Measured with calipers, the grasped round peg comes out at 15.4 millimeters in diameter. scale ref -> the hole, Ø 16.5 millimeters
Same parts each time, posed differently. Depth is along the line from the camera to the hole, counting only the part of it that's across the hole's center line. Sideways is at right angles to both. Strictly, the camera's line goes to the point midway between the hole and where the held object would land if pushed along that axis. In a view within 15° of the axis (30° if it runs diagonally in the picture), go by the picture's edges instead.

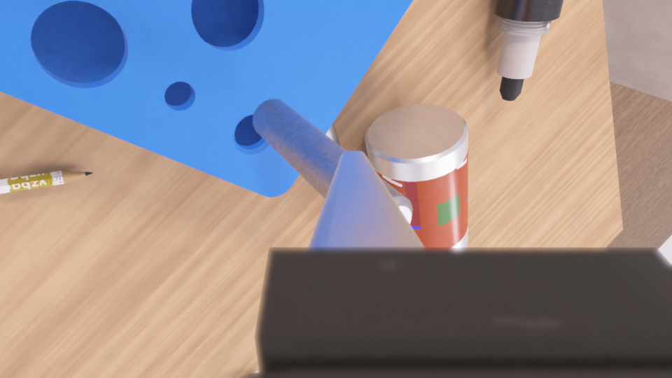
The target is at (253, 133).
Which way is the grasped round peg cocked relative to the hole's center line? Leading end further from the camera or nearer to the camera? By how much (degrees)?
0 deg
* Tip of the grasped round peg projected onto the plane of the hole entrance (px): (248, 97)

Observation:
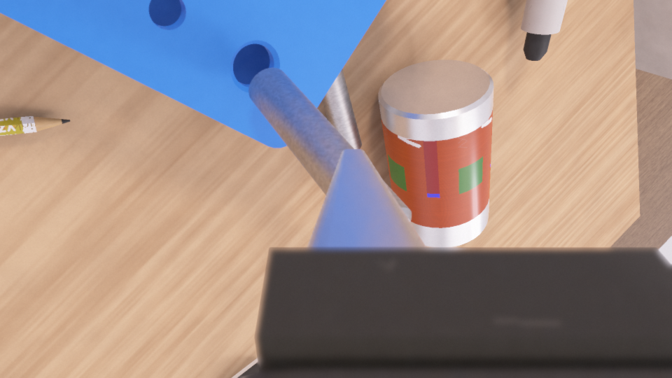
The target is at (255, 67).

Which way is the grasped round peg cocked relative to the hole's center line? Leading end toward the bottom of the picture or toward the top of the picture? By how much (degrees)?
12 deg up
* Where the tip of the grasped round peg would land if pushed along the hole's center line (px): (256, 76)

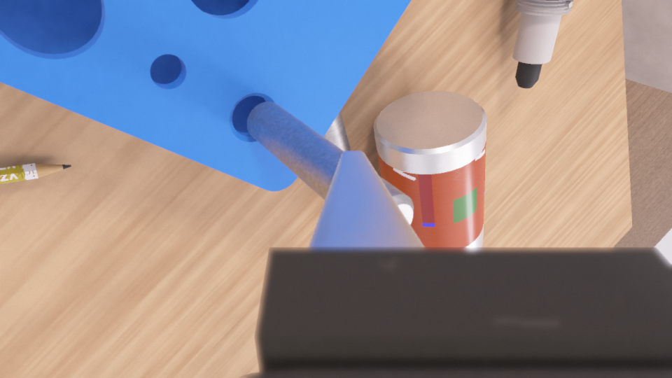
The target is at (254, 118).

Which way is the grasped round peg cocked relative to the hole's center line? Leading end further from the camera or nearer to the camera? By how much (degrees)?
1 deg nearer
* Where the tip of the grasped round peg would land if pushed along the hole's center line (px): (260, 117)

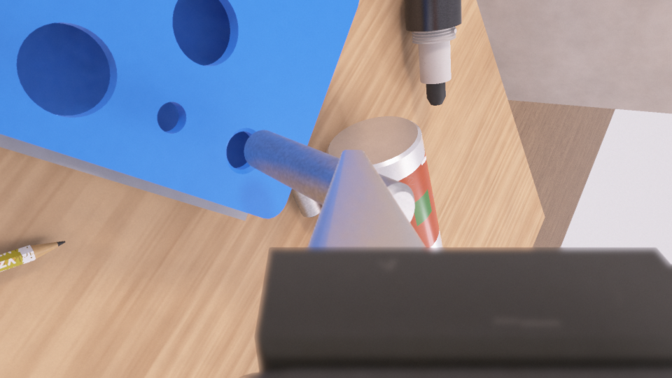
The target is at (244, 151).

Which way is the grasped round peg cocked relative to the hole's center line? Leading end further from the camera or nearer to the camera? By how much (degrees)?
10 deg further
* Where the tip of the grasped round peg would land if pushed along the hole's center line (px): (233, 142)
